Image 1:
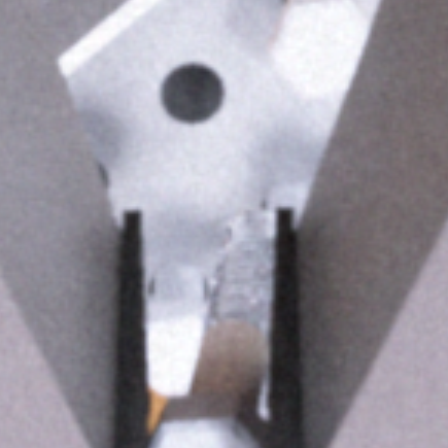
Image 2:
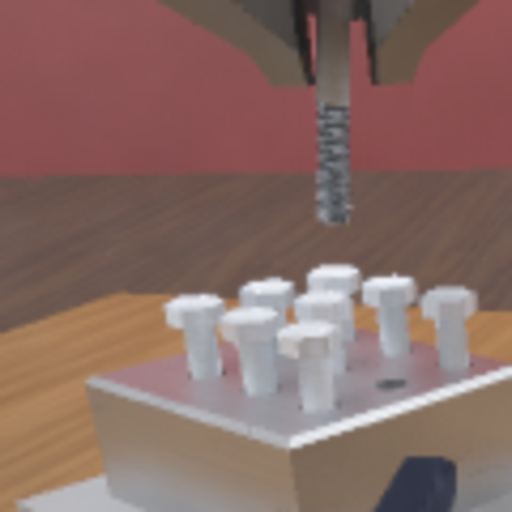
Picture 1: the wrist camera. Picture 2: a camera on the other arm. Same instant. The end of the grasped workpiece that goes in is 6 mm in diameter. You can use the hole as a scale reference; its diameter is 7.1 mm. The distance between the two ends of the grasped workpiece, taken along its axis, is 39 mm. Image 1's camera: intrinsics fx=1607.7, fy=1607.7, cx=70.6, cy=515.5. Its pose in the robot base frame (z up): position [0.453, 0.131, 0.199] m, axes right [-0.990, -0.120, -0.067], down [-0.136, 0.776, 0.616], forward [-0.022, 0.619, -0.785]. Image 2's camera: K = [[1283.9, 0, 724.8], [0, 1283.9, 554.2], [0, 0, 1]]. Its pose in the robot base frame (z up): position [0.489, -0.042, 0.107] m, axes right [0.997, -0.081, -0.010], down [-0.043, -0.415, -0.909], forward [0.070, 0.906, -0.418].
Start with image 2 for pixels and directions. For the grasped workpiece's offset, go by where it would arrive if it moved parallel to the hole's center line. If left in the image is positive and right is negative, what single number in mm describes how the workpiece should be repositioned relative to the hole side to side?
-6.3 mm
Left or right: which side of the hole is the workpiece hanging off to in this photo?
left
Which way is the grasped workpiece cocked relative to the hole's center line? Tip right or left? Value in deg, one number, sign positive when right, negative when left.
-7
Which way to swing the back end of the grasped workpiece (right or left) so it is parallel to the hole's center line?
Left
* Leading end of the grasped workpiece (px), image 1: (258, 236)
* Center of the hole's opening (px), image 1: (192, 93)
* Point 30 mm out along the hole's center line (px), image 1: (189, 225)
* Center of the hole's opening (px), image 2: (390, 384)
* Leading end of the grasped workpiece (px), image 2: (334, 221)
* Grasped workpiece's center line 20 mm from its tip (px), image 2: (333, 106)
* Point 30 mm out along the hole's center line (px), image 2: (371, 226)
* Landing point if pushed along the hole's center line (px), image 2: (356, 386)
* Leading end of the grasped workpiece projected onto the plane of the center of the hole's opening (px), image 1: (251, 96)
